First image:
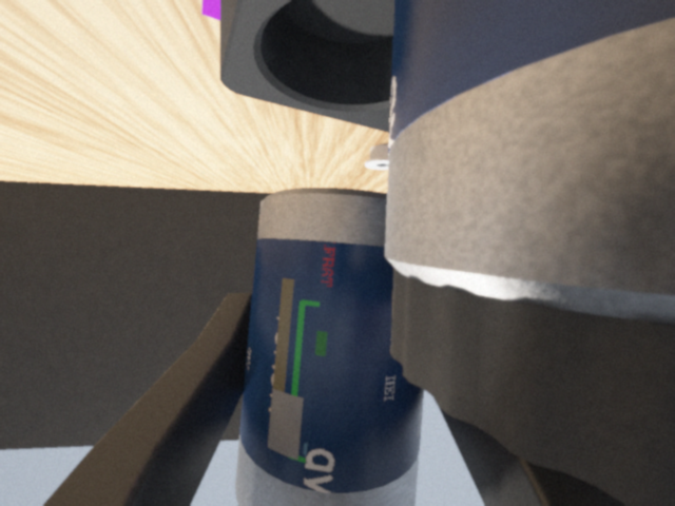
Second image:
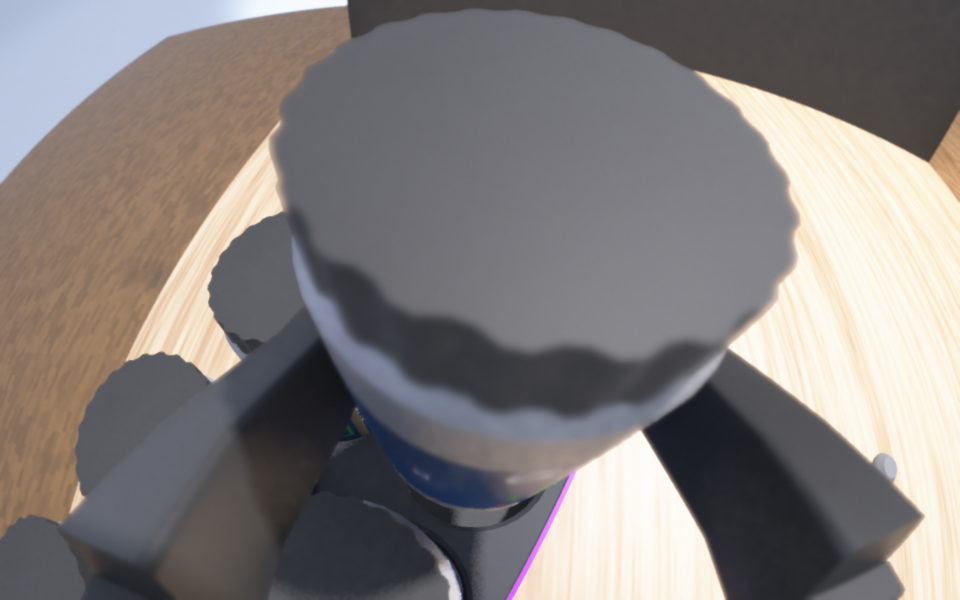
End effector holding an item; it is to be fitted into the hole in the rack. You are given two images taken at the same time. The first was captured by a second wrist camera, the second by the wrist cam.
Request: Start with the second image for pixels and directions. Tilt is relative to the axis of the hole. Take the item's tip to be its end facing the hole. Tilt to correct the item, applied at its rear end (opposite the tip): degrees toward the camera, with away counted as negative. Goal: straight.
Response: -4°

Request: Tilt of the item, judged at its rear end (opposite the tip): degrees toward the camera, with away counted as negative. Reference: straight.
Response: 4°

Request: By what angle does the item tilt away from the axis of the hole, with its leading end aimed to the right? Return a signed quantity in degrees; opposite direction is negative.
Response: -3

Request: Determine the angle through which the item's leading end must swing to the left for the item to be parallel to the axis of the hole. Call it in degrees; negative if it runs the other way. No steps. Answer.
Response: -3
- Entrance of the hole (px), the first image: (352, 69)
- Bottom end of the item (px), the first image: (348, 208)
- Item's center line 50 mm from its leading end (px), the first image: (335, 361)
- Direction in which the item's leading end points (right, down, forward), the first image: [0.08, -1.00, 0.02]
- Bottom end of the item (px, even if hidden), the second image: (476, 417)
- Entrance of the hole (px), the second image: (473, 452)
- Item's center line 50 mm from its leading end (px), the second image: (497, 339)
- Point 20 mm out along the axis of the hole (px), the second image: (474, 436)
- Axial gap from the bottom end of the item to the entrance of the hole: 45 mm
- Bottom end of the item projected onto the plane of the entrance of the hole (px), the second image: (473, 458)
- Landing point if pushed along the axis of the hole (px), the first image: (353, 65)
